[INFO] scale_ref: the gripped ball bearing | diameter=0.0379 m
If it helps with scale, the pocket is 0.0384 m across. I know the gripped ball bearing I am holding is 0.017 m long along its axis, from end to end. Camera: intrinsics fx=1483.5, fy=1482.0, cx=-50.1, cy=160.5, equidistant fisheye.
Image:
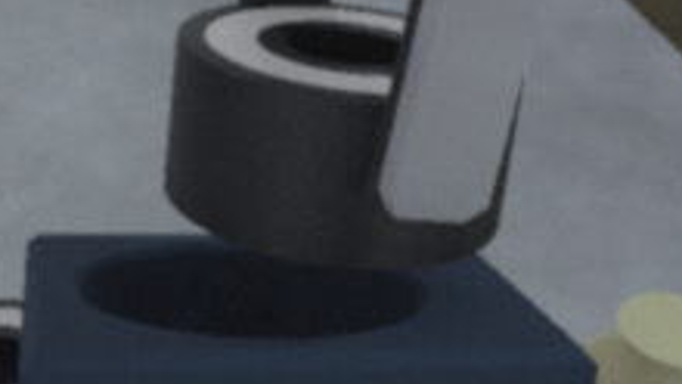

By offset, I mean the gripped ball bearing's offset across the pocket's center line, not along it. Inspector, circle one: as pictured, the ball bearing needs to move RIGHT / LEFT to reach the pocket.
Left
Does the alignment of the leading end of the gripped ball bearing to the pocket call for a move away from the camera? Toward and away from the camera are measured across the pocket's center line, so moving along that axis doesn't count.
no
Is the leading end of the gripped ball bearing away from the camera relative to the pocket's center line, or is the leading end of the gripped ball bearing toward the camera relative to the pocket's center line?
away
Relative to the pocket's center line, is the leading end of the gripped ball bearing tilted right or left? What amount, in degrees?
left, 5 degrees
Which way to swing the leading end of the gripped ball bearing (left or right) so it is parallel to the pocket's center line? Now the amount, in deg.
right, 5 degrees
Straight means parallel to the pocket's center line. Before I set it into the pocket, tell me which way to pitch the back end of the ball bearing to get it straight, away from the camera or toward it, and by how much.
Away from the camera by 10°
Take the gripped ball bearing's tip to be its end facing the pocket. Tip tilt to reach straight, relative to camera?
10° toward the camera.
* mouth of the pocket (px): [252, 285]
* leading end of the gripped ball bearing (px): [331, 197]
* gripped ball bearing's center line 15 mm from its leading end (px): [348, 68]
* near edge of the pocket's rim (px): [244, 335]
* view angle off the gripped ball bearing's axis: 69 degrees
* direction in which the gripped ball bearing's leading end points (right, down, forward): [-0.03, 0.93, 0.36]
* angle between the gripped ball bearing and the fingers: 7 degrees
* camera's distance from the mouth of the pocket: 16.6 cm
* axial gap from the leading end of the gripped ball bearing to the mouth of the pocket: 9.8 mm
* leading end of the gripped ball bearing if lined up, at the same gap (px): [255, 199]
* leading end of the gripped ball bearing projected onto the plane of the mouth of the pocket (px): [327, 282]
